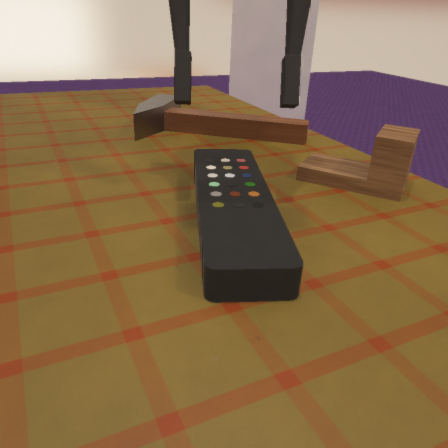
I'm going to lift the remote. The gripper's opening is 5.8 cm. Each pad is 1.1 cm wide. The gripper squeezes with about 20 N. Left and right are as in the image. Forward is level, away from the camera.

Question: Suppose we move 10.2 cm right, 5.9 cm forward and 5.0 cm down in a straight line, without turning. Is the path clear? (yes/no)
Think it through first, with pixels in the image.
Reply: Path of the gripper's tip: [236, 104] to [354, 155]
Height above the table: 6.8 cm to 1.8 cm
After 8.8 cm, a finger hits the stepped block at [377, 143].
Answer: no
